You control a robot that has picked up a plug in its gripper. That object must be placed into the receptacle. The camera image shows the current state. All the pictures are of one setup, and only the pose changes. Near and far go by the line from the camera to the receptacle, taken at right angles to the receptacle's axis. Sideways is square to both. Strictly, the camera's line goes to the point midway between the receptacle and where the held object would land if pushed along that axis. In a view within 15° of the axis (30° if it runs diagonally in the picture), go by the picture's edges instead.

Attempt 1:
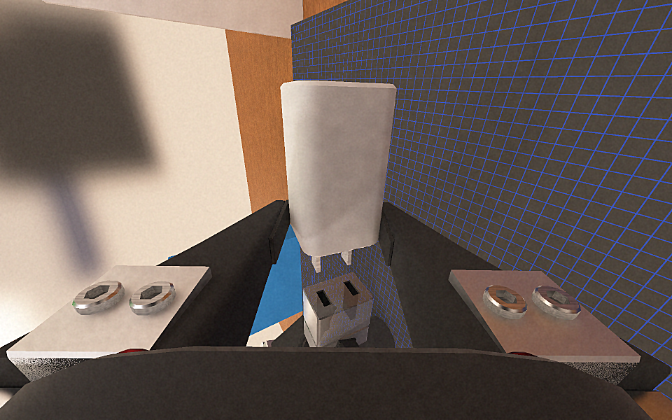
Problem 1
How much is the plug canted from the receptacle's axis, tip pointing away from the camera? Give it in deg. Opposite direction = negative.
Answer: -1
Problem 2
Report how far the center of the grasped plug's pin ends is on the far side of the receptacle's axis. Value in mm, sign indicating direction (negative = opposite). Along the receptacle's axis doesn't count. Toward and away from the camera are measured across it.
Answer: 4
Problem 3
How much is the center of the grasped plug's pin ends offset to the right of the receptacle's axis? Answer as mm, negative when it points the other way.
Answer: -3
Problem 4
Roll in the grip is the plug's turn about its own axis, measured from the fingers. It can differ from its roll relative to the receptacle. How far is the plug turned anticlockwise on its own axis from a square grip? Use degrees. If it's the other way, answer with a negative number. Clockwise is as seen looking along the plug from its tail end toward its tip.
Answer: 21
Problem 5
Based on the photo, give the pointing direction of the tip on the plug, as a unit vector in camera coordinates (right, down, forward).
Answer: [-0.02, 0.90, 0.45]
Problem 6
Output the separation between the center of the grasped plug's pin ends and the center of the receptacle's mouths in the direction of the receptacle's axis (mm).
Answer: 11 mm

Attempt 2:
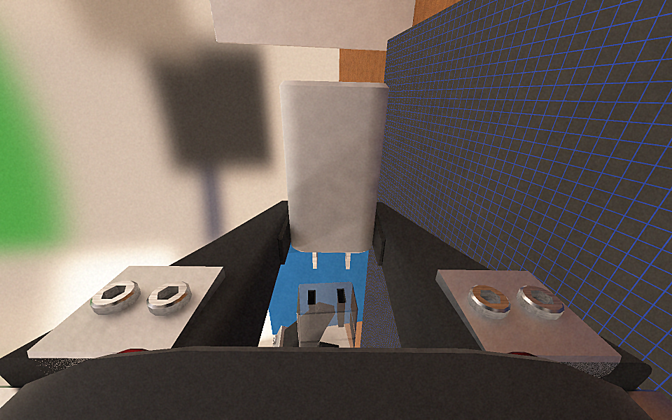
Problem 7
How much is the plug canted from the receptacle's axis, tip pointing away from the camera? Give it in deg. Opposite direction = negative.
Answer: 0
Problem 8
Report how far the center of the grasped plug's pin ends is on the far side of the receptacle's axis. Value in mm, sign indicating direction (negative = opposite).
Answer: 0
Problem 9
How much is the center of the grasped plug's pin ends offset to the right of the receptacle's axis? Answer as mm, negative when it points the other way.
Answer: 2
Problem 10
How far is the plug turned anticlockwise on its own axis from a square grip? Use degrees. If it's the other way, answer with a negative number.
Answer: 0
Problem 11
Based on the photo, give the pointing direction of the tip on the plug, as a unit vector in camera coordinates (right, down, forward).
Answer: [-0.02, 0.90, 0.45]
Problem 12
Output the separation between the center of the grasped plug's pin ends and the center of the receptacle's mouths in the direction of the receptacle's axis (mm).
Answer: 17 mm

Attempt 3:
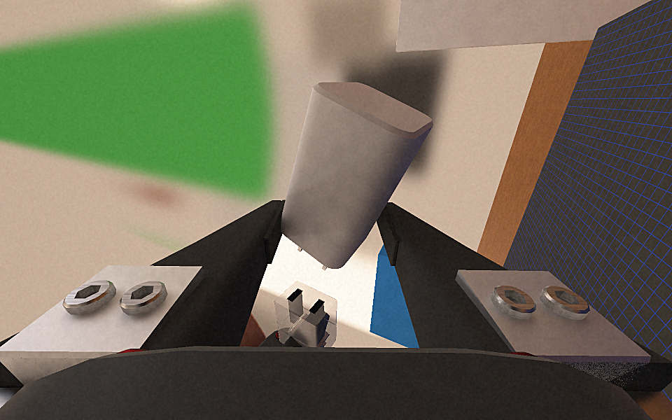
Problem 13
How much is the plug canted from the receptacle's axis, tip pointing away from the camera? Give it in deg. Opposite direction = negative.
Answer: 16
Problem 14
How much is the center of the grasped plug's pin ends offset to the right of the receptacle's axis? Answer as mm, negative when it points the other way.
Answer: 5
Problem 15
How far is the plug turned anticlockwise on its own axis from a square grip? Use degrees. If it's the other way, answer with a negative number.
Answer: -32
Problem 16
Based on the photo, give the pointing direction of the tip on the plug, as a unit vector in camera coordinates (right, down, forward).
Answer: [-0.31, 0.73, 0.61]
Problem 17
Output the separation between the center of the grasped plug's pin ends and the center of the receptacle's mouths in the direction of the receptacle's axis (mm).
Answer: 25 mm

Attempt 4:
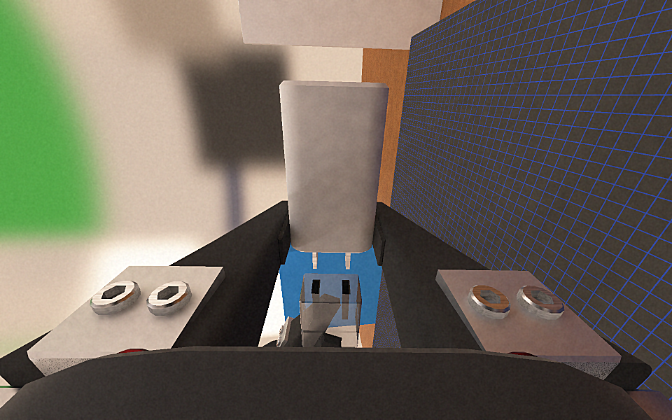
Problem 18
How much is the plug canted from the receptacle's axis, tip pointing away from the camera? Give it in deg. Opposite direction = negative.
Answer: 0
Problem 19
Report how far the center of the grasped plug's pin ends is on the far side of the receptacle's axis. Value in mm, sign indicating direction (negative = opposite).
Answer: 0
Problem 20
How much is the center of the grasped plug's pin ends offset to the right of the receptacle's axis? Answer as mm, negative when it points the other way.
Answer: 0
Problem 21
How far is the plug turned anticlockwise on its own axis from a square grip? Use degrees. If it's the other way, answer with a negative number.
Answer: 0
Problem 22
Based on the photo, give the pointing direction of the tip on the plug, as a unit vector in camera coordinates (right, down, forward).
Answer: [-0.02, 0.90, 0.45]
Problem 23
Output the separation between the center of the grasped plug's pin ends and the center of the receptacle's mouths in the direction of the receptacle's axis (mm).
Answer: 12 mm

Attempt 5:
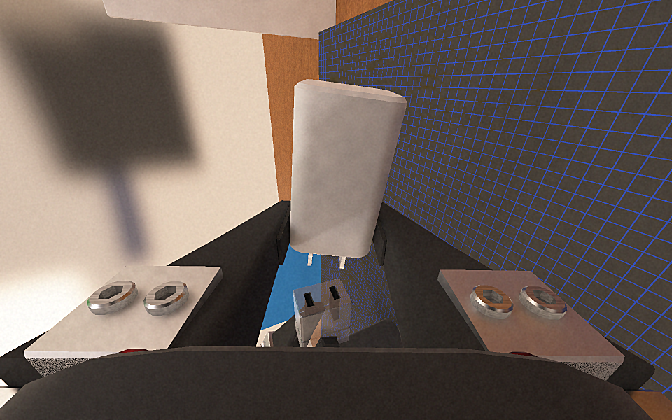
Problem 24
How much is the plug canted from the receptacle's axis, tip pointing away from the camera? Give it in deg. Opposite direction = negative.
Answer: 3
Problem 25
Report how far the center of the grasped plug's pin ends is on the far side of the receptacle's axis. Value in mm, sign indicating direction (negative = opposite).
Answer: -5
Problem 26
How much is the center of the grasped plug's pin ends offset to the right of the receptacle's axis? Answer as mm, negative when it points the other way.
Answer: 1
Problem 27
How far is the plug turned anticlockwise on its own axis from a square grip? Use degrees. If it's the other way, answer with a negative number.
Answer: 0
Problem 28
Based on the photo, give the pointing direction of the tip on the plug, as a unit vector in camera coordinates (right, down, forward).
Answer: [-0.12, 0.85, 0.51]
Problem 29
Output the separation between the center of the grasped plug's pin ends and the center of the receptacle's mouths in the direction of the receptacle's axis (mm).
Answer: 25 mm

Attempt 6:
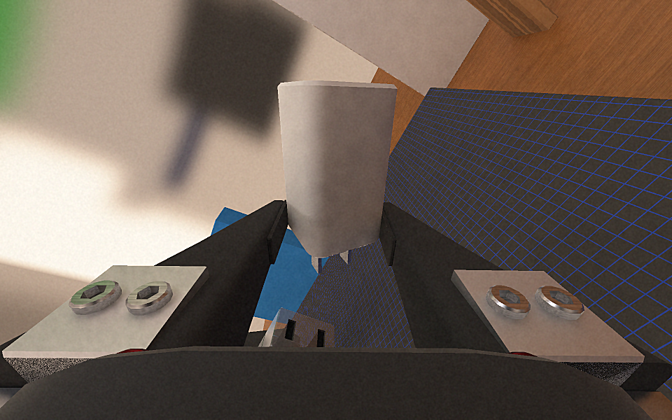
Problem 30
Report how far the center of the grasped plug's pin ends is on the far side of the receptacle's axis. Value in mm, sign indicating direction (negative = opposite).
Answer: 14
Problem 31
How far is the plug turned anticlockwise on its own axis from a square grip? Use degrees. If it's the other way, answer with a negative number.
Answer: 27
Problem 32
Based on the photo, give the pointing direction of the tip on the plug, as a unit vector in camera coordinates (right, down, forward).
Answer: [-0.02, 0.90, 0.45]
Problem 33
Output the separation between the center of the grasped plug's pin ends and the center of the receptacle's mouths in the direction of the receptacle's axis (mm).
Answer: 23 mm

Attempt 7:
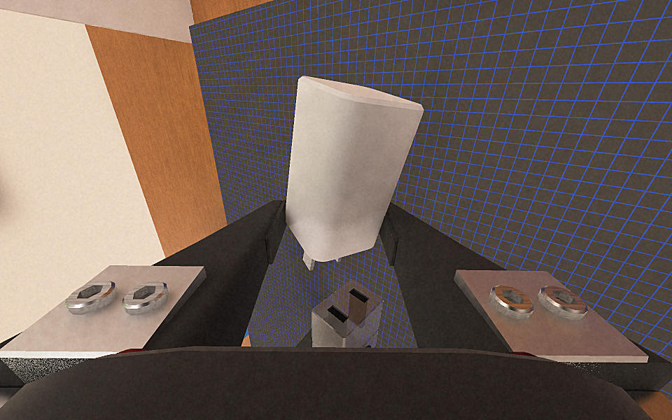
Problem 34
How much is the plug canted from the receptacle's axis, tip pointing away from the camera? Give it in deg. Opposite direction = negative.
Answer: 7
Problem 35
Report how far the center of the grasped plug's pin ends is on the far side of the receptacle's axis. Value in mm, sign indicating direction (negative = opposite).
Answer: 10
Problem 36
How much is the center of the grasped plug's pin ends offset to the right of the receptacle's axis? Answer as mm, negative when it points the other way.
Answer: -12
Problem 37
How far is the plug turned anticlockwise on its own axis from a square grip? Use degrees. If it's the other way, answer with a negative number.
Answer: 31
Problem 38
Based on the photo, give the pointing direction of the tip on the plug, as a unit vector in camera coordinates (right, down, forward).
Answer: [-0.19, 0.83, 0.53]
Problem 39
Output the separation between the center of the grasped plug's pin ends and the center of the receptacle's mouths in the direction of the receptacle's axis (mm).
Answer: 12 mm

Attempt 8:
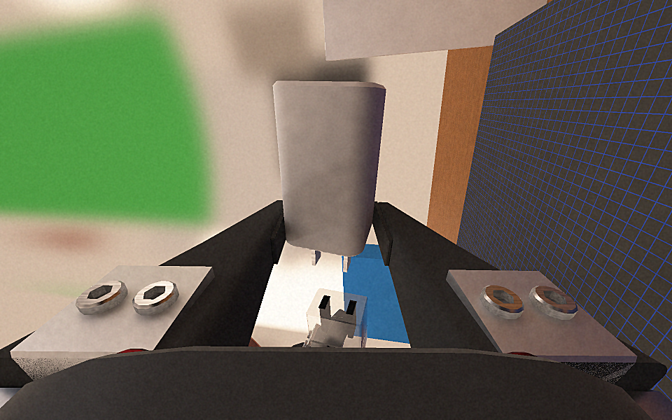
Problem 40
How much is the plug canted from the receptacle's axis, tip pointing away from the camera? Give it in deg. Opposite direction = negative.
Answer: 2
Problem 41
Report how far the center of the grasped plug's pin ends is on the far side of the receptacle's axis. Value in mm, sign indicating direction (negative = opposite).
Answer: -3
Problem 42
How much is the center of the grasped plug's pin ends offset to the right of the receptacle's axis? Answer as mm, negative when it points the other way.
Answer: -2
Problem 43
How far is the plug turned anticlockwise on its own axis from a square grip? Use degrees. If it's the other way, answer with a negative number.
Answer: -17
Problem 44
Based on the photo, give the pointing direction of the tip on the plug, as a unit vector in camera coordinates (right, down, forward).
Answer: [-0.02, 0.90, 0.45]
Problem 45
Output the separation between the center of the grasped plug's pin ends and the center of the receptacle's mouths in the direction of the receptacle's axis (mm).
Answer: 25 mm
